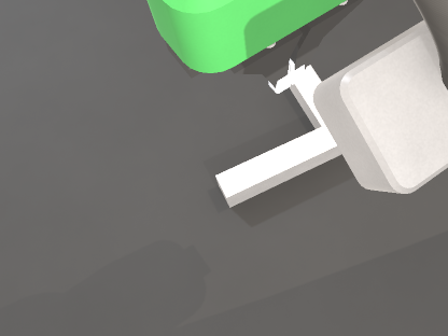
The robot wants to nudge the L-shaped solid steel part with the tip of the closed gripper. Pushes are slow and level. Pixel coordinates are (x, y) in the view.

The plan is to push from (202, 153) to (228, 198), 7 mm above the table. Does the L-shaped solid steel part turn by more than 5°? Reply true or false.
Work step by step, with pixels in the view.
In the view, it goes mostly down.
The center of mass is at (298, 139).
The push's line passes left of the center of mass.
Pushing down, left of the center of mass, turns it counterclockwise.
Answer: true
